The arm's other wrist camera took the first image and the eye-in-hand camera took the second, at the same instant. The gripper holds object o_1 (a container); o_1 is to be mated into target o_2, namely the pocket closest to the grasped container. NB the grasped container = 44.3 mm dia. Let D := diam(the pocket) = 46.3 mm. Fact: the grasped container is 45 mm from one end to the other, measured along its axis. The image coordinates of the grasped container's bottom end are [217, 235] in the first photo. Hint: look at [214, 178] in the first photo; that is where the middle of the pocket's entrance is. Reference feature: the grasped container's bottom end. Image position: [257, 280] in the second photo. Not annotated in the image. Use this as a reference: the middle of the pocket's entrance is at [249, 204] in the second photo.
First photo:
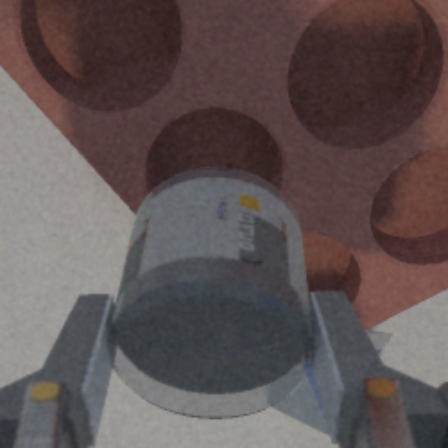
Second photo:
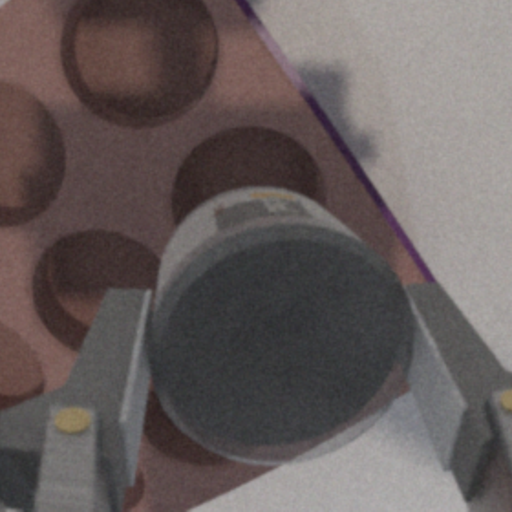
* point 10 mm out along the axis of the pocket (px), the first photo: [214, 192]
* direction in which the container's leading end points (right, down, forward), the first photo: [0.05, -0.70, 0.71]
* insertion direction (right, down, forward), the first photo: [0.00, -0.61, 0.79]
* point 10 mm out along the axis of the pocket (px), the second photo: [251, 214]
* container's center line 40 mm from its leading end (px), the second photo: [283, 348]
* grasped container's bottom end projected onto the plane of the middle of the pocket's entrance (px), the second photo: [248, 219]
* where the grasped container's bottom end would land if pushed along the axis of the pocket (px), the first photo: [215, 165]
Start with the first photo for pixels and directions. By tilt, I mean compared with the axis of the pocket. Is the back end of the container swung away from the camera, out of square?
Yes
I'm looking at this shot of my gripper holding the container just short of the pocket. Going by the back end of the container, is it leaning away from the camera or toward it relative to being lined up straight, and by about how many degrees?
Away from the camera, 7°
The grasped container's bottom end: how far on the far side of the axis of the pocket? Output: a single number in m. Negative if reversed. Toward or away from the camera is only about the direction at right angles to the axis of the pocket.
-0.0046
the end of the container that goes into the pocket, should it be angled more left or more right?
left
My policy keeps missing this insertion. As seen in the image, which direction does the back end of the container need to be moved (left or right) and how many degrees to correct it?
Right, 3 degrees
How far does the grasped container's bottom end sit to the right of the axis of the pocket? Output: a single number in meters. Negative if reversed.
0.0003
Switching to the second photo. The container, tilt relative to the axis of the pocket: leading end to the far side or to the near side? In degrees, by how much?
far side, 6°
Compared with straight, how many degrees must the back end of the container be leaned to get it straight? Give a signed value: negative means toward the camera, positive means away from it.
+6°
